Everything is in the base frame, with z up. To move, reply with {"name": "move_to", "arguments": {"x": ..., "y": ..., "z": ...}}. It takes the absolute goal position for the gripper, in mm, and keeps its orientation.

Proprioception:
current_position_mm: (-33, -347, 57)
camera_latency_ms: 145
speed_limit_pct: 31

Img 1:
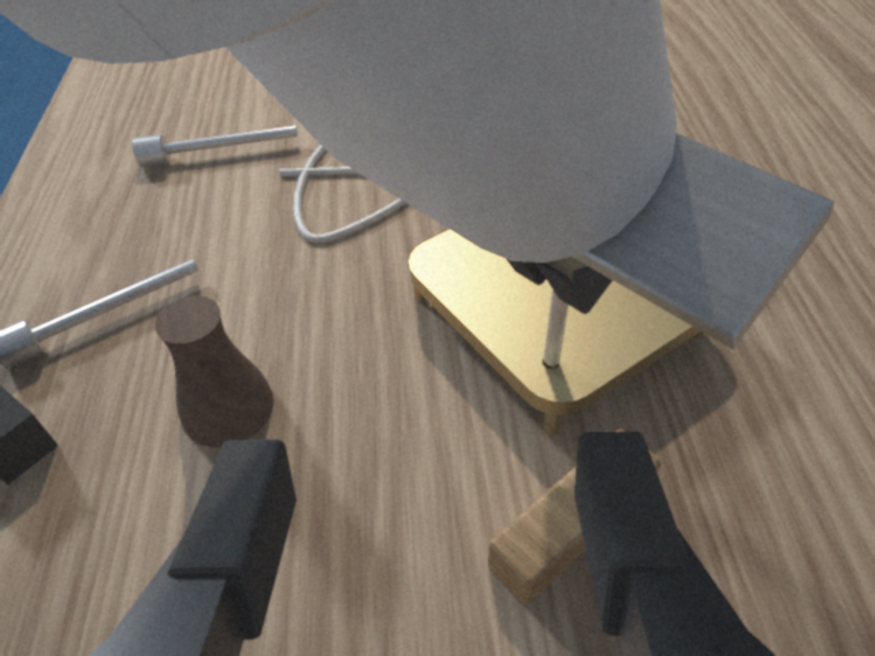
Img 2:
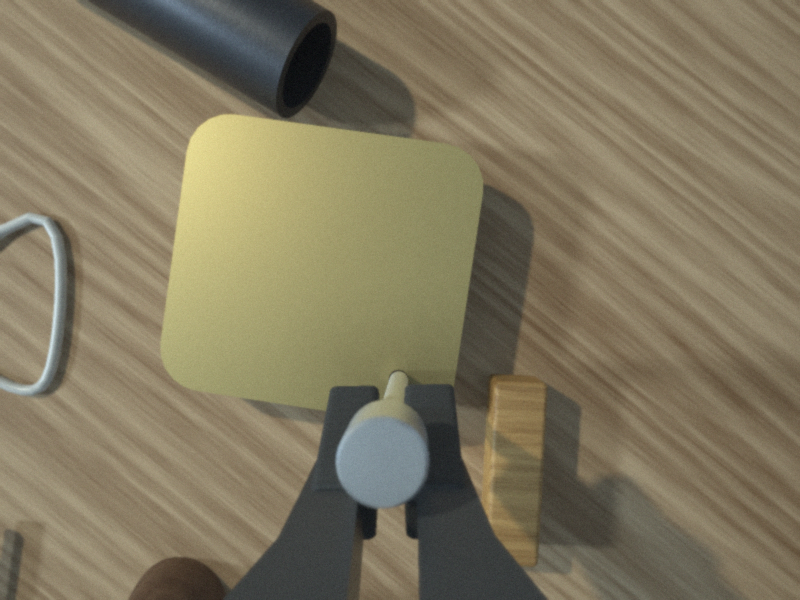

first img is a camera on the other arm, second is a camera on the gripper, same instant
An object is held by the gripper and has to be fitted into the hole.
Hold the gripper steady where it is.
{"name": "move_to", "arguments": {"x": -33, "y": -347, "z": 57}}
